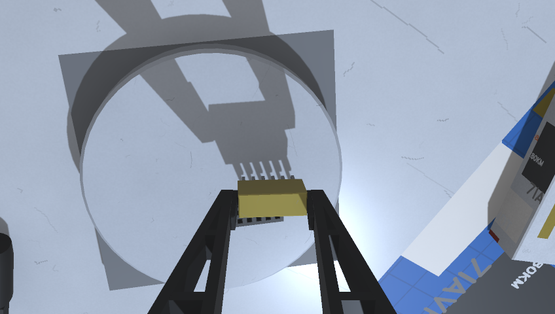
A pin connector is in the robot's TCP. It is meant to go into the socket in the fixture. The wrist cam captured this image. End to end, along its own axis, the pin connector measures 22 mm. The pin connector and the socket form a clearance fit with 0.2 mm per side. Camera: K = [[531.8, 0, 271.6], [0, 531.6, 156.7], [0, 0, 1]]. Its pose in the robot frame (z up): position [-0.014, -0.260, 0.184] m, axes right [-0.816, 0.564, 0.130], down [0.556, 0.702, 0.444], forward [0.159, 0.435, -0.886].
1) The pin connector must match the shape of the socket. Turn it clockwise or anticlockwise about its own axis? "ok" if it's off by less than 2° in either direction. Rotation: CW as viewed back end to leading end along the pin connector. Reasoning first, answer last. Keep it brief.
Across its leading end, its midline runs from [242, 182] to [293, 181]
Matched to the socket, that would run from [242, 184] to [293, 179]
So it's rolled about 5° clockwise
Answer: anticlockwise
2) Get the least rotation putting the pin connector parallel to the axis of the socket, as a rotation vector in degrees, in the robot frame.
[-4, 0, 0]
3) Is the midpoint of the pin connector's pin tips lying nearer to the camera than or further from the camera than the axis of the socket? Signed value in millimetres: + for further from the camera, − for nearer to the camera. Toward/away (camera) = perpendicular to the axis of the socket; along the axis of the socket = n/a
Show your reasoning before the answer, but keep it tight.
Leading end at [267, 181], socket at [253, 215]
Gap along the axis ≈ 0.7 mm
Pushed straight in, it lands at [267, 181]
Its miss has a component of 29.8 px nearer to the camera
Scale that way ≈ 2.47 px/mm
Offset = 29.8 / 2.47 = 12.1 mm
Answer: -12.1
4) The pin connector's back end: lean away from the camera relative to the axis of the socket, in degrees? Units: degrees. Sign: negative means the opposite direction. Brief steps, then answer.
If it were straight, the pin connector would be seen about 24° from end-on
It's seen about 20° from end-on
Its back end leans 24 - 20 = 4° nearer to the camera, so its leading end points further from the camera
Answer: -4
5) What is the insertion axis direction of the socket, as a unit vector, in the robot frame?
[0.05, 0.09, -0.99]
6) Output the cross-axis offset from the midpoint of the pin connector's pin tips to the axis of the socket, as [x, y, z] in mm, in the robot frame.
[12.0, 7.9, 1.3]
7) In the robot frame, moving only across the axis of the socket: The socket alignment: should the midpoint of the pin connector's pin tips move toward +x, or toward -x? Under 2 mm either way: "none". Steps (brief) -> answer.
Move to the right ≈ -7.9 mm, along [-0.92, 0.40, -0.01]
Move further from the camera ≈ 12.1 mm, along [0.40, 0.91, 0.10]
x: -7.9 × -0.92 + 12.1 × 0.4 = 12.1 mm
Answer: +x
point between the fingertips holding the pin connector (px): [272, 196]
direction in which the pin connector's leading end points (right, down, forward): [-0.08, -0.29, 0.95]
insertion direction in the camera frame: [-0.12, -0.35, 0.93]
